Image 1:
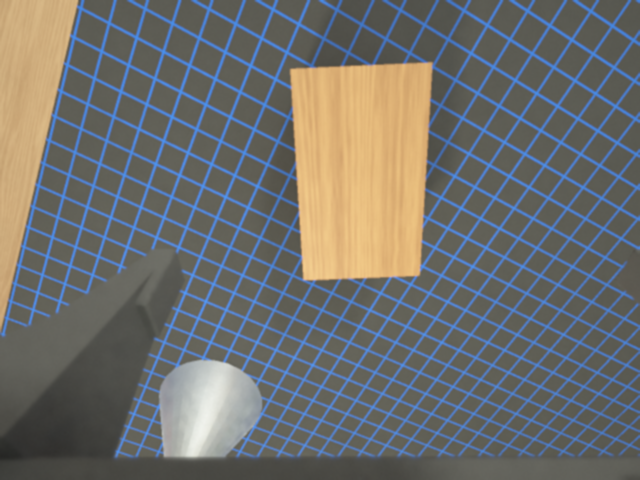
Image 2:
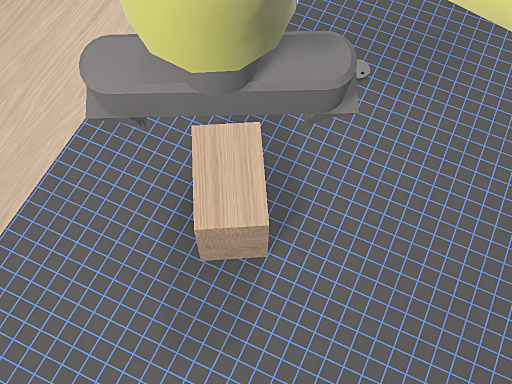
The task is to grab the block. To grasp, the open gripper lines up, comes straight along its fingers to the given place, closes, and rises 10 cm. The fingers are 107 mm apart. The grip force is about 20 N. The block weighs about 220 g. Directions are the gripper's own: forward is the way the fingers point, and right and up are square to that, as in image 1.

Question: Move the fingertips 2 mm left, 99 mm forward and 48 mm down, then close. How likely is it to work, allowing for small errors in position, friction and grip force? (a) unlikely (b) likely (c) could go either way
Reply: b

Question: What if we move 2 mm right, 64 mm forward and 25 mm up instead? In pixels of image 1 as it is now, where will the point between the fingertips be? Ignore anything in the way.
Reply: (381, 93)

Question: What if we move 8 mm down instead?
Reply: (398, 288)

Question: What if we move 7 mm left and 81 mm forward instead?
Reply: (349, 145)

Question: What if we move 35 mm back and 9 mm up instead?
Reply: (457, 368)

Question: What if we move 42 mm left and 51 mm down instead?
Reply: (251, 387)

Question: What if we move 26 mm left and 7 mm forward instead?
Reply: (296, 248)

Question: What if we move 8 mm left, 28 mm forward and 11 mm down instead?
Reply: (357, 238)
